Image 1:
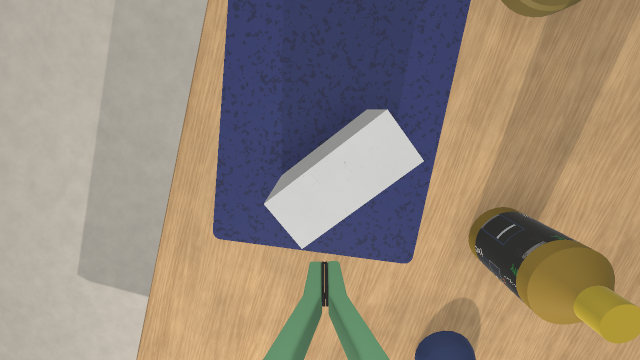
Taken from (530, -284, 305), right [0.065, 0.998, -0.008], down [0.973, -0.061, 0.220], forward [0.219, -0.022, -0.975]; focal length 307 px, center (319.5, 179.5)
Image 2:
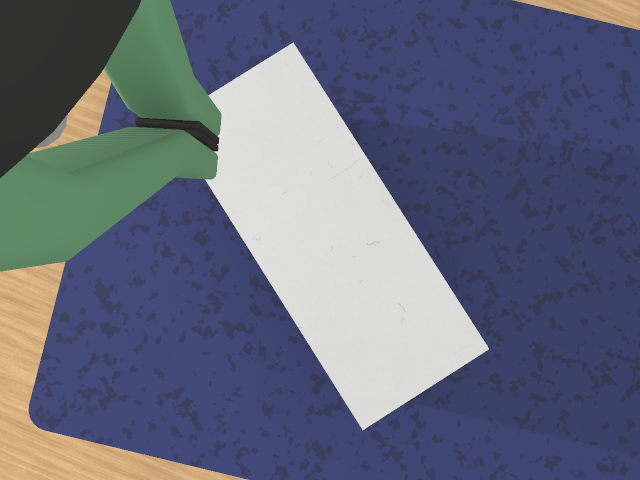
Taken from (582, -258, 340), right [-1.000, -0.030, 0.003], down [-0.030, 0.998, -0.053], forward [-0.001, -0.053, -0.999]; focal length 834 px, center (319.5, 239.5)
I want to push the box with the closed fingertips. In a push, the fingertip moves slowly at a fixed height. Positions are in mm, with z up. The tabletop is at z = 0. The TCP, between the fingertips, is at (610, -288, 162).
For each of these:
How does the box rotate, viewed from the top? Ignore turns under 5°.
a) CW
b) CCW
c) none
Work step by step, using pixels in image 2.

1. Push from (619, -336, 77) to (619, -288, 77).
Center of mass: (325, 242)
Path: (209, 38) to (202, 187)
Looking along the push, its line passes 40 mm right of the center of mass.
Pushing on the right turns it counterclockwise.
Answer: b
